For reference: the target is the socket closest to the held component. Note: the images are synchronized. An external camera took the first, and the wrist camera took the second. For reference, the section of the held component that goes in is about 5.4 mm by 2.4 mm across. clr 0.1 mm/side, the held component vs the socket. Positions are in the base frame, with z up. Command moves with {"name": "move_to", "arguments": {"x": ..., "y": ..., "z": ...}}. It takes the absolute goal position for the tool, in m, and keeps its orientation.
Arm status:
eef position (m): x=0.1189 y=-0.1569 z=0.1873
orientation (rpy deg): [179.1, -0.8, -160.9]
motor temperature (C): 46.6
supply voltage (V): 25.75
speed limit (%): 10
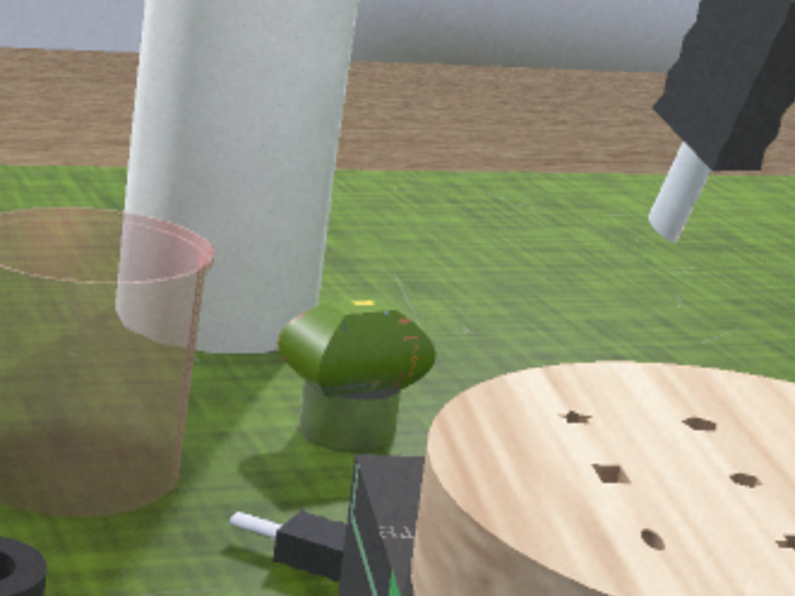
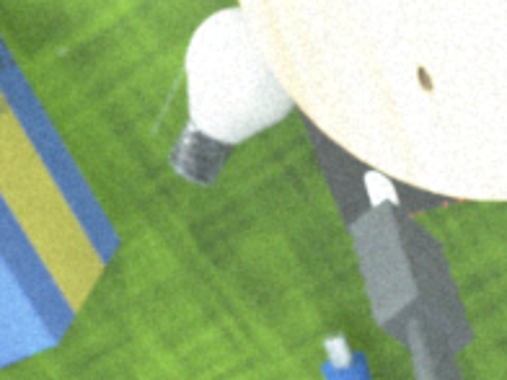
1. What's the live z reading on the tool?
0.1873 m
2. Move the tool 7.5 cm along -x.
{"name": "move_to", "arguments": {"x": 0.0439, "y": -0.1569, "z": 0.1873}}
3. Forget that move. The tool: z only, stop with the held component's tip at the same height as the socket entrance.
{"name": "move_to", "arguments": {"x": 0.1189, "y": -0.1569, "z": 0.1466}}
